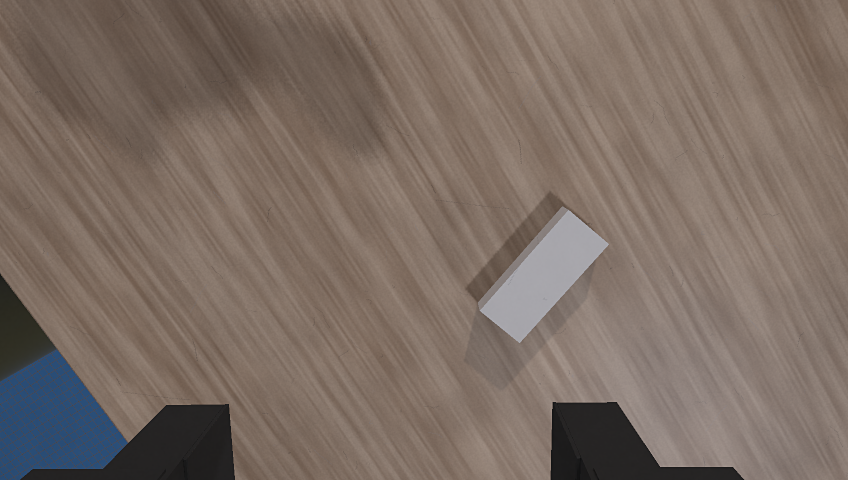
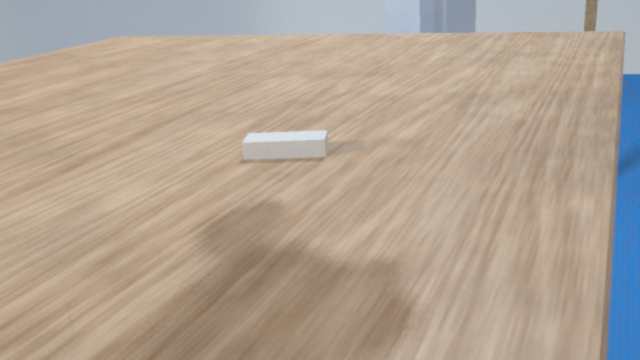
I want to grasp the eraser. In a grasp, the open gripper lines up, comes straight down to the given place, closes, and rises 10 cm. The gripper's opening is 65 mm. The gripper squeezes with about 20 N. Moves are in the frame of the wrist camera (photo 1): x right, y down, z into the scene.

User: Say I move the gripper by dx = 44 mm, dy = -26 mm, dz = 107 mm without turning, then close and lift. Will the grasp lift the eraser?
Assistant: Yes.

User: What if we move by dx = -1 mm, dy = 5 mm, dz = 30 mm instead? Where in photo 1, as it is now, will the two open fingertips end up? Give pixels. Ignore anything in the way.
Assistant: (267, 428) and (523, 426)

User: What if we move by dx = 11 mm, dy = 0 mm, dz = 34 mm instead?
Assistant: (315, 402) and (564, 401)

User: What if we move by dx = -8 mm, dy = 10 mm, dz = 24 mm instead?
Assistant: (232, 454) and (498, 453)

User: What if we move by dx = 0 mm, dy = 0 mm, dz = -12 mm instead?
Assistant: (210, 472) and (565, 470)
